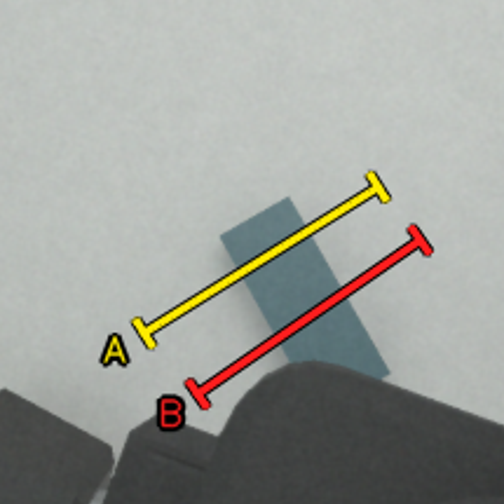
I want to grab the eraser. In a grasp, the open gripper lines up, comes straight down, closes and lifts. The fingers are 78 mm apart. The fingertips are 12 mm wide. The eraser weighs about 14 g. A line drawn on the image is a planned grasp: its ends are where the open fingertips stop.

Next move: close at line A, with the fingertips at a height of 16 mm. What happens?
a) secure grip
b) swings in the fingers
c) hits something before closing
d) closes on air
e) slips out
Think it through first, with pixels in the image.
Open fingertips: (144, 333) and (378, 187)
Way in: clear.
Between the pads: nothing. They close 3 mm short of it.
Answer: d
